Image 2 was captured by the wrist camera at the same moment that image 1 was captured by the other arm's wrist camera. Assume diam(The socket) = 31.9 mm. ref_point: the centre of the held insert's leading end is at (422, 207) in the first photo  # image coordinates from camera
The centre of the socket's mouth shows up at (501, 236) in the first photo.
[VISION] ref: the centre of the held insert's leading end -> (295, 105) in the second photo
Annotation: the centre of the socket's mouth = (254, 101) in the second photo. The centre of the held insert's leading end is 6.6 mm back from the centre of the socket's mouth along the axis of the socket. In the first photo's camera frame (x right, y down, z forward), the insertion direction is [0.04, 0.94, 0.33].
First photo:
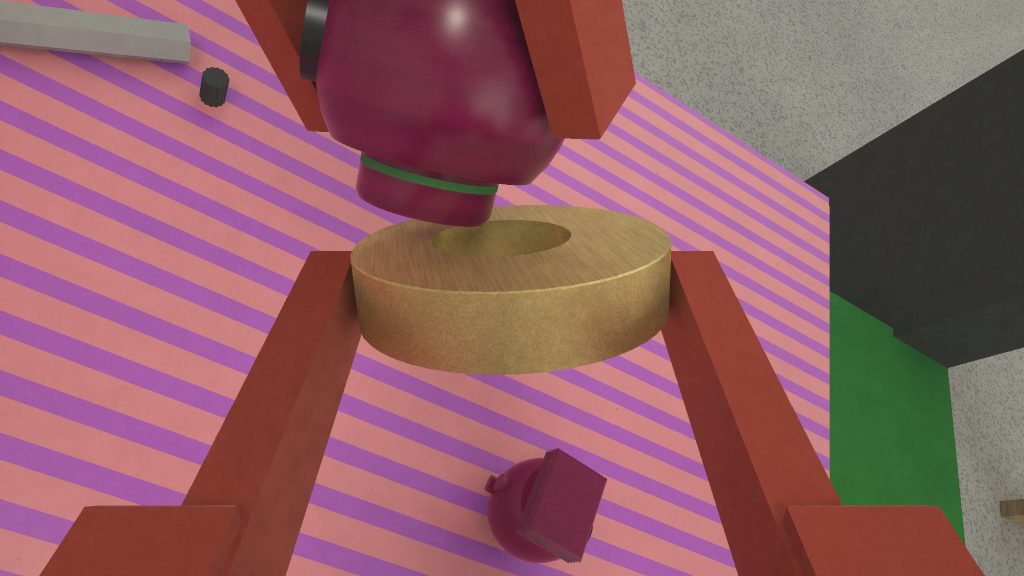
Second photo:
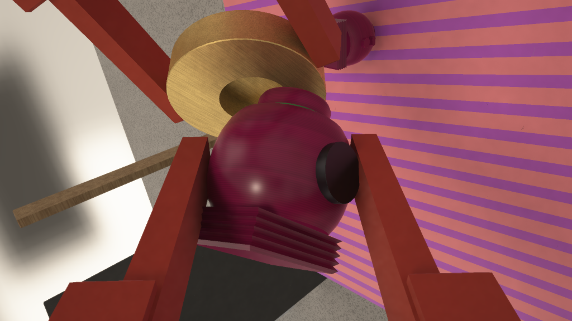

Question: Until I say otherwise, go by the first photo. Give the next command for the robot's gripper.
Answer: Tilt the held insert's tail end 17 degrees to the left, pivoting on its tip. Shift the held insert 17 mm to the right and 7 mm nearer to the camera. Then push it straight in.
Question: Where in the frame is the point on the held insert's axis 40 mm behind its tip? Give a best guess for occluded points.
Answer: (460, 29)
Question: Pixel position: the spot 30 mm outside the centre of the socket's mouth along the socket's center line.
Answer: (494, 101)
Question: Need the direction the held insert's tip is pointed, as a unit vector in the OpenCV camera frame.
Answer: [-0.24, 0.93, 0.27]
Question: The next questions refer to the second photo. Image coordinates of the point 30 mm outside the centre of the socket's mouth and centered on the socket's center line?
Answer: (253, 158)
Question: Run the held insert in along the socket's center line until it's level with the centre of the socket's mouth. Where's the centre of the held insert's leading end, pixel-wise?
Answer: (294, 93)
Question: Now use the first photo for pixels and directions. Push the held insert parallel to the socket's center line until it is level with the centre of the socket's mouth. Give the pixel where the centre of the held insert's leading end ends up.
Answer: (425, 234)
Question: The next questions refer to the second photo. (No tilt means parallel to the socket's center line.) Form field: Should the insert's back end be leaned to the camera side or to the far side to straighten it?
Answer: The back end should be leaned 11° to the camera side.
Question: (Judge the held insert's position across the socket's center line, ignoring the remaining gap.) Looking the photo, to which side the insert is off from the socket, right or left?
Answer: Right
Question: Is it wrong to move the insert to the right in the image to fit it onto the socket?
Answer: Yes
